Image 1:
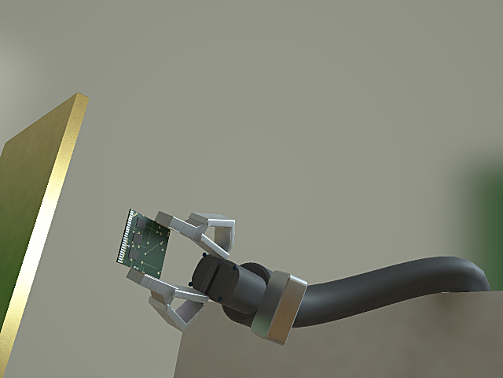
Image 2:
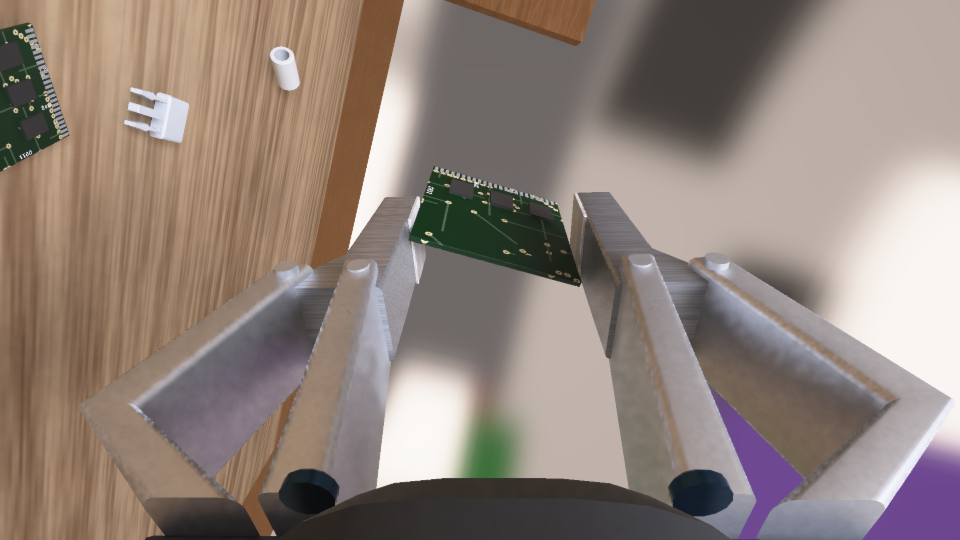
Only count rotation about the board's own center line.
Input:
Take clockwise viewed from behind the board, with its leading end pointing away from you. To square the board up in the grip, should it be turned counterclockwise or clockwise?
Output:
Counterclockwise
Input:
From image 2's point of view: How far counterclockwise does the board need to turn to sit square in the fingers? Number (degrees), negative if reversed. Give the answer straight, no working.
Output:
+19
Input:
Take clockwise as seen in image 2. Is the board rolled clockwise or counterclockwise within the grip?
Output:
Clockwise
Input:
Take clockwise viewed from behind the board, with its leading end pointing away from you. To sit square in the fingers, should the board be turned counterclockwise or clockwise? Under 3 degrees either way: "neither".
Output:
Counterclockwise
